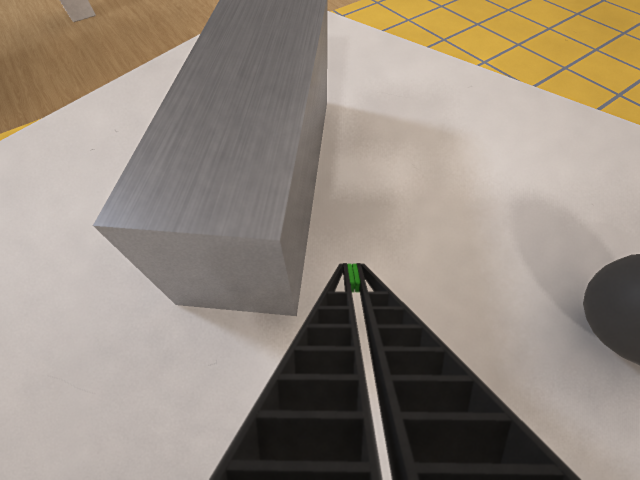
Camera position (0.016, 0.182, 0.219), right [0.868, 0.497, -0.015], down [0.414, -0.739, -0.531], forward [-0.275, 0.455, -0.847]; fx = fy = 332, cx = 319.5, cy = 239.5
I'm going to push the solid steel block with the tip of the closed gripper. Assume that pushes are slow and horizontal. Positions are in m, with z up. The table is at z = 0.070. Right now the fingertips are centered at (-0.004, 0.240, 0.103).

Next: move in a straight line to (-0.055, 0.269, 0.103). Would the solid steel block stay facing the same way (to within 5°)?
No

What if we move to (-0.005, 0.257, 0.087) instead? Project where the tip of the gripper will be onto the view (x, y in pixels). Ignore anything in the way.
(364, 254)
